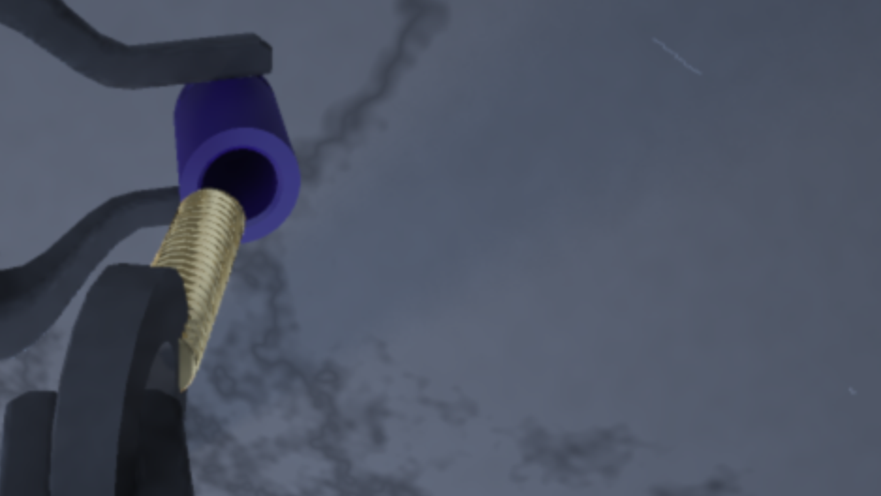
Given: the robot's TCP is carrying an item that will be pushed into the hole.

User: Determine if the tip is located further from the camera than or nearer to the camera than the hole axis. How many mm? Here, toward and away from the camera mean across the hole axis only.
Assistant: Nearer, 1.3 mm
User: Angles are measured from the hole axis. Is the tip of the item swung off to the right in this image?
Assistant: Yes.
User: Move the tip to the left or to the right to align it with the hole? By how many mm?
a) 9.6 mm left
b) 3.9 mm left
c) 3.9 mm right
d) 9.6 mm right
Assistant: c
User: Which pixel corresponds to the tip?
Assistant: (210, 220)
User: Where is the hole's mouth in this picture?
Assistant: (239, 188)
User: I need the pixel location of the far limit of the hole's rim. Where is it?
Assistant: (245, 223)
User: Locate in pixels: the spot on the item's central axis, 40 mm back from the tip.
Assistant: (115, 459)
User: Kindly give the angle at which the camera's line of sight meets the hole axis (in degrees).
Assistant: 25°
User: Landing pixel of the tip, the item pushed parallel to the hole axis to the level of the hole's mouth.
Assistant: (206, 185)
